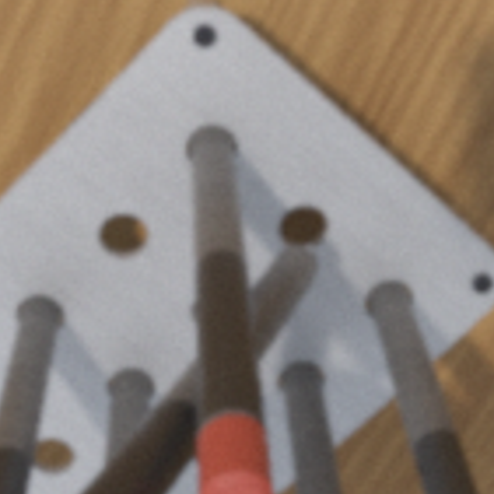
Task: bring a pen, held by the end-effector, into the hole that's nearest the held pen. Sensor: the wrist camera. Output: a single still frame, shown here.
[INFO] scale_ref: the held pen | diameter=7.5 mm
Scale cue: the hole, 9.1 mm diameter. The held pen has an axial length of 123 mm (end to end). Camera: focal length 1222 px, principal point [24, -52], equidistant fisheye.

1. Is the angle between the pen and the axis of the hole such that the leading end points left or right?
Right

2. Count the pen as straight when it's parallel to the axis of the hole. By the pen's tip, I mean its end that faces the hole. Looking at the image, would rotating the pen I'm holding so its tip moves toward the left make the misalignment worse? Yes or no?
No

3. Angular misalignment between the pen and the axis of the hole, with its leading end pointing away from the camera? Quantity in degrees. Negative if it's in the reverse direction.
12

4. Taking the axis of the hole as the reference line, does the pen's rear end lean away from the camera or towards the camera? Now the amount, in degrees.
12 degrees towards

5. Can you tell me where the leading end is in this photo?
[311, 245]

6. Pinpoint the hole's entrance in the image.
[303, 228]

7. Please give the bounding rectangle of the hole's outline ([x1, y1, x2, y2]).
[278, 204, 328, 251]

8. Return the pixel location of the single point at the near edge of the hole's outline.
[298, 205]

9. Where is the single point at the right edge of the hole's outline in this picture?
[328, 221]

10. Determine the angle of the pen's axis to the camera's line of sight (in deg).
22

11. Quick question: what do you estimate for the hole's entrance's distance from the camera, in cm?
21.8 cm

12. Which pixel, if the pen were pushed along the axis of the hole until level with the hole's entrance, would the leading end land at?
[306, 224]

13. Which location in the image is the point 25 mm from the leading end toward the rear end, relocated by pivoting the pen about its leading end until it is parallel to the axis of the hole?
[328, 316]
